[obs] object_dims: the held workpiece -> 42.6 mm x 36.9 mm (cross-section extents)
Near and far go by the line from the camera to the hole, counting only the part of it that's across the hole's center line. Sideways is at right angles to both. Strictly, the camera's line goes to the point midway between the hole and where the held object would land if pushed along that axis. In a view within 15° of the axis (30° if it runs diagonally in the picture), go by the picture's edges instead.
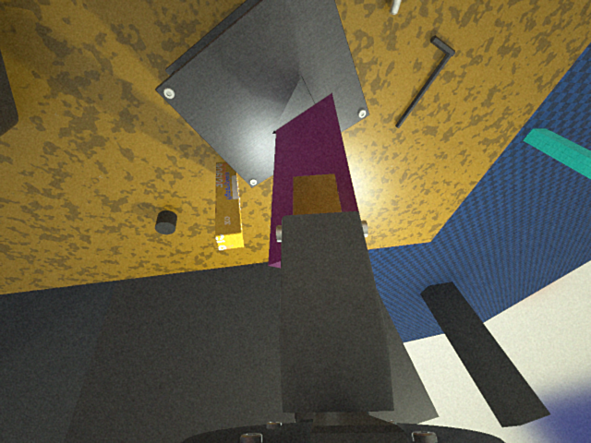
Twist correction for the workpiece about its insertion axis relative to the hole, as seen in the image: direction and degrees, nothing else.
counterclockwise 24.0°
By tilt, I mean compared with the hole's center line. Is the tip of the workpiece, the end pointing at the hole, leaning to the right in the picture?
Yes
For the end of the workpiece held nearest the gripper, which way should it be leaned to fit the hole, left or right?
right
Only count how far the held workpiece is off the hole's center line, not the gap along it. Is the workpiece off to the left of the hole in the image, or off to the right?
It's off to the right.
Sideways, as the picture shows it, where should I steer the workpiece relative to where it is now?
Further left
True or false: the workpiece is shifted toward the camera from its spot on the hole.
False
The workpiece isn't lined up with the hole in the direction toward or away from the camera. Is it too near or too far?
Too far
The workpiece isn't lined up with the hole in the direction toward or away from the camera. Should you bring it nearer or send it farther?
Nearer
